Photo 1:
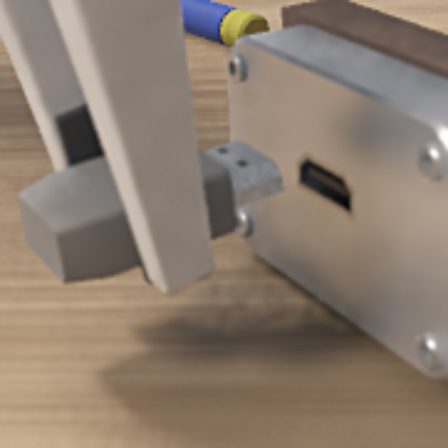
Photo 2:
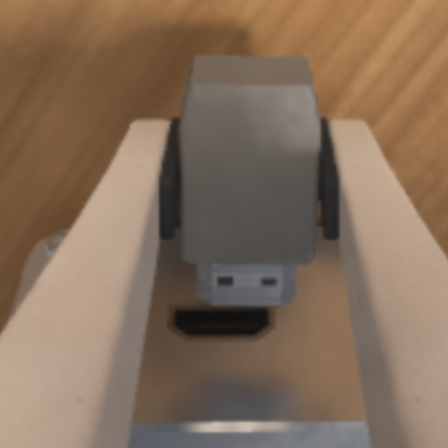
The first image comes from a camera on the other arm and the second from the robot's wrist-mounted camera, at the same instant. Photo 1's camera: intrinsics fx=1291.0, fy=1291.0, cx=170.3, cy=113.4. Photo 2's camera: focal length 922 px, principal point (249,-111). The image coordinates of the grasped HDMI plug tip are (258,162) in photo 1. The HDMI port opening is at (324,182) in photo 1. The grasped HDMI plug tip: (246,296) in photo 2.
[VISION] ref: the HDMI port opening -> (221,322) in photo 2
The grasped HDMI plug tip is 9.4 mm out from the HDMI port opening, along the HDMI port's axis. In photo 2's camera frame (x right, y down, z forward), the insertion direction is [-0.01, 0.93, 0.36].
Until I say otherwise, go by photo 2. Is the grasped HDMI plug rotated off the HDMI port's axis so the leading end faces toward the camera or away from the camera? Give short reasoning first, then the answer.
Leading end at (246,296)
30 mm back along its center line: (250,109)
If it were straight, that would be at (248,121)
The difference has a component of 13.3 px away from the camera
At about 4.37 px/mm, that's 13.3 / 4.37 = 3.0 mm
Its rear end leans asin(3.0 / 30) = 6° that way, so its leading end points toward the camera
=> toward
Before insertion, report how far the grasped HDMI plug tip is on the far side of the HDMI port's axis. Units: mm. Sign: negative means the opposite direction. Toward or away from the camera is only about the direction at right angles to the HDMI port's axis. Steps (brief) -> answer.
Photo 2: leading end at (246,296), HDMI port at (221,322)
Photo 1: leading end at (258,162), HDMI port at (324,182)
Let g be the gap along the axis, d the offset away from photo 2's camera, and s the offset to the right in photo 2
s ≈ 3.7 mm
In photo 2 it looks 3.4 mm out along the axis: 0.69 g + 0.72 d - 0.01 s = 3.4
In photo 1 it looks -5.5 mm across the axis (down is positive): 0.9 d - 0.44 s = -5.5
Solving: g = 9.5 mm, d = -4.3 mm
=> -4.3
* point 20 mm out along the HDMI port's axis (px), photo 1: (210,212)
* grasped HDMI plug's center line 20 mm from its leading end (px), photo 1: (140,203)
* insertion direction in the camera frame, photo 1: [0.89, -0.19, 0.41]
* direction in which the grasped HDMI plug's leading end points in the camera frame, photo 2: [-0.02, 0.97, 0.26]
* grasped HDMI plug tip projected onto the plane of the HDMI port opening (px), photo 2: (246,345)
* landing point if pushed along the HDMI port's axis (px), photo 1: (311,149)
